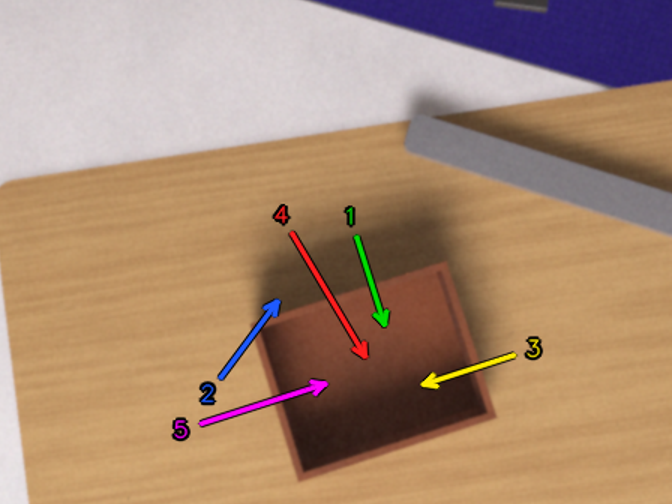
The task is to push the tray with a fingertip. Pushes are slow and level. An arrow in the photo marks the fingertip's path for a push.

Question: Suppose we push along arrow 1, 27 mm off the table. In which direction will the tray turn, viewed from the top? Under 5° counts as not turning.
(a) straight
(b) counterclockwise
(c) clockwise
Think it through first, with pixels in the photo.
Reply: The push goes from (356, 237) to (384, 324).
In the photo, it goes mostly down.
The center of mass is at (371, 367).
The push's line passes right of the center of mass.
Pushing down, right of the center of mass, turns it clockwise.
Answer: c
